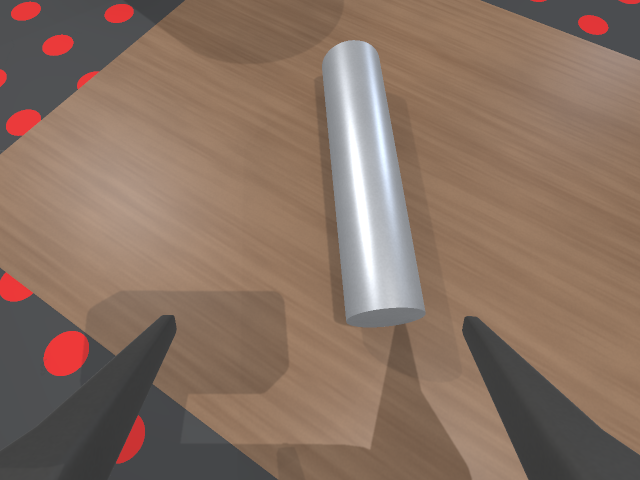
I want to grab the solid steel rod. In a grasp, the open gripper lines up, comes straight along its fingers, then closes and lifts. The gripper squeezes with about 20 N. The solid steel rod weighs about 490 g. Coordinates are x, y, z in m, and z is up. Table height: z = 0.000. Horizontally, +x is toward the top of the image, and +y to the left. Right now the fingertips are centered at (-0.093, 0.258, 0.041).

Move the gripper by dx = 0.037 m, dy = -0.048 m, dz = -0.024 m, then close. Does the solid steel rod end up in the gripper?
No.

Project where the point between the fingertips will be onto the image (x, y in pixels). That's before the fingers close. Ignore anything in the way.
(453, 236)

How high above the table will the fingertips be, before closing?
0.017 m
